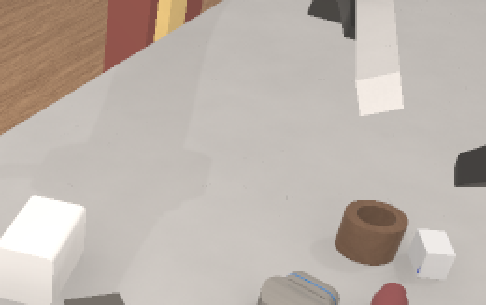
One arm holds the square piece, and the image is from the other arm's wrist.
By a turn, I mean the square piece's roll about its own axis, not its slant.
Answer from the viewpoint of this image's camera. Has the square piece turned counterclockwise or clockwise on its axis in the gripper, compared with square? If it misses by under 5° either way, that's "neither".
counterclockwise
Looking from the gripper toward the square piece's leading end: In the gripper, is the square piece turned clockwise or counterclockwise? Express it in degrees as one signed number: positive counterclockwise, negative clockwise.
-31
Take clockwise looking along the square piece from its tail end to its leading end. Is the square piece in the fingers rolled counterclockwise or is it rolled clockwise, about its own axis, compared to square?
clockwise
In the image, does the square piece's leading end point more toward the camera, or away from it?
toward
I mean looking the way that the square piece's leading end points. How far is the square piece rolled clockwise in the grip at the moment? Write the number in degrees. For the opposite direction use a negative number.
31
